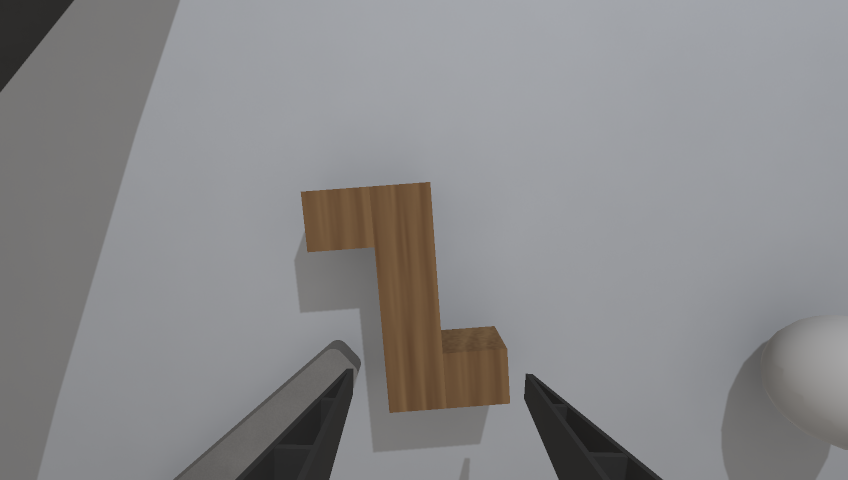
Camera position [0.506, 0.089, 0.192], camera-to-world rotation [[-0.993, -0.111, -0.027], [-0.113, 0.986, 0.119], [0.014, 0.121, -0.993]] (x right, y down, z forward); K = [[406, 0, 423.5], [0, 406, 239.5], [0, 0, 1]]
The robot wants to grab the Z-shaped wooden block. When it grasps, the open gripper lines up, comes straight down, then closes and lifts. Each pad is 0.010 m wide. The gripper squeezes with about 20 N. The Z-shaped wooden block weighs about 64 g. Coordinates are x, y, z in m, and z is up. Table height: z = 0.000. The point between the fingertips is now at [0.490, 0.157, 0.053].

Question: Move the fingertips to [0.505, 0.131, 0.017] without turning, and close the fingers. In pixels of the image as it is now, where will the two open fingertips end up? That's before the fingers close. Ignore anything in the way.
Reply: [338, 285] and [479, 289]

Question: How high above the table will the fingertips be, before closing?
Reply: 0.017 m

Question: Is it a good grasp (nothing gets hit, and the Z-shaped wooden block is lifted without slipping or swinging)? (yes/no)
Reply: yes
